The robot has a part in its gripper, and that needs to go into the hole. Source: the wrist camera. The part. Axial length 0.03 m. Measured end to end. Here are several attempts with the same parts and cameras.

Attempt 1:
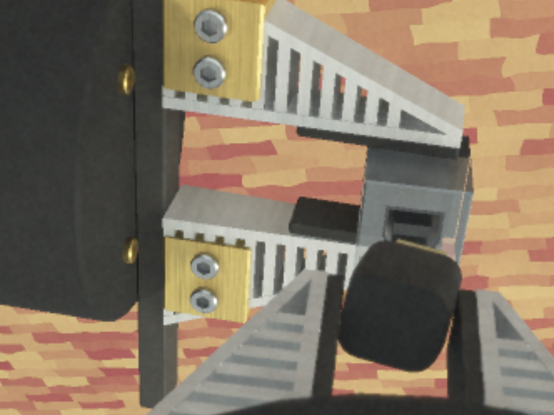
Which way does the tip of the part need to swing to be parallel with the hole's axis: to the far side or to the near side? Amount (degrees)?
Near side, 18°
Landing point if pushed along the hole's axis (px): [417, 219]

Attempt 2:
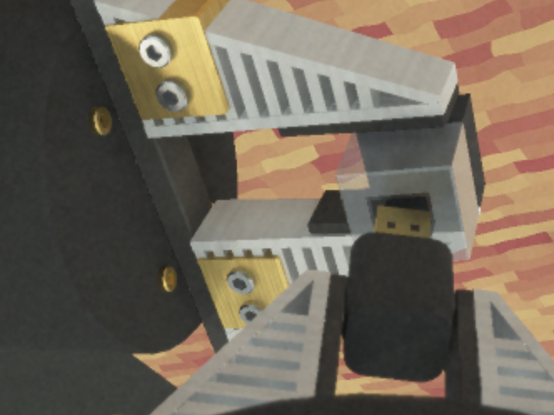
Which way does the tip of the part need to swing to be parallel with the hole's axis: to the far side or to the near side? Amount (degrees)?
Near side, 8°
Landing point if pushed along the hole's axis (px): [403, 220]

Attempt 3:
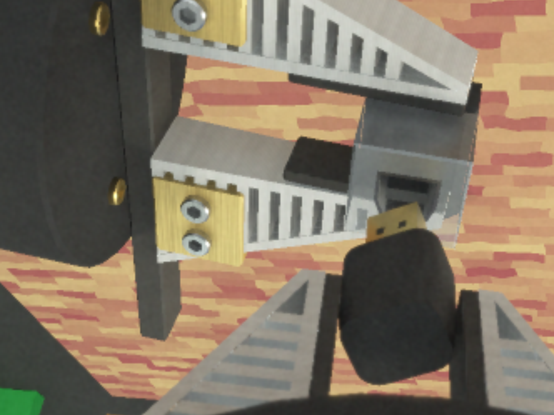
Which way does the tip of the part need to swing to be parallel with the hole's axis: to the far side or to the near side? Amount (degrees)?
Near side, 10°
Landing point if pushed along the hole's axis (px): [404, 207]

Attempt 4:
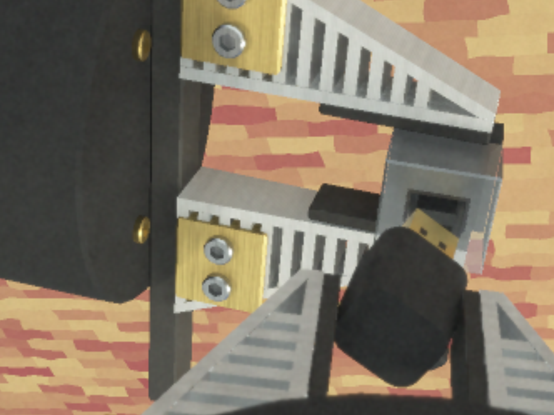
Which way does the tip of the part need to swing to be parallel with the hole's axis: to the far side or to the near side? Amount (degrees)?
Near side, 2°
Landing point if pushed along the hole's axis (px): [426, 221]

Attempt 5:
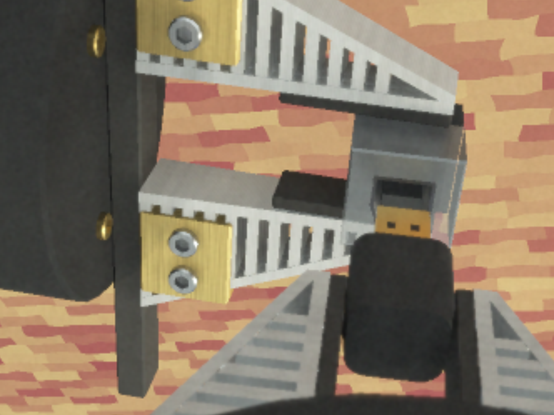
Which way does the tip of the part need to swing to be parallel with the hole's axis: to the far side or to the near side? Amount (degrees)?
0°
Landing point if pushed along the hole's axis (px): [401, 205]
